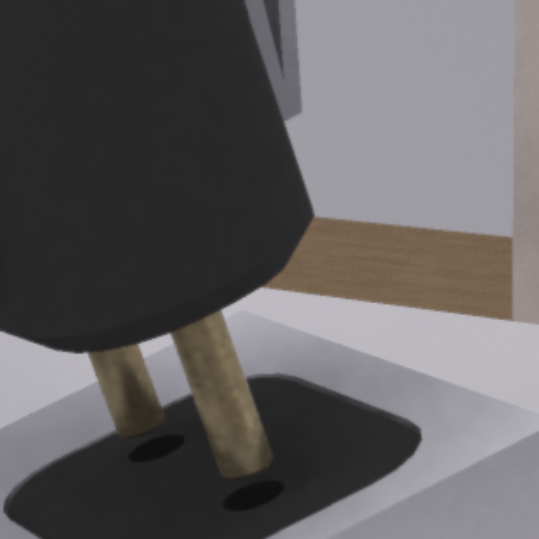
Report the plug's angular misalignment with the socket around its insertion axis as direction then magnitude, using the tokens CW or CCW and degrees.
CCW 3
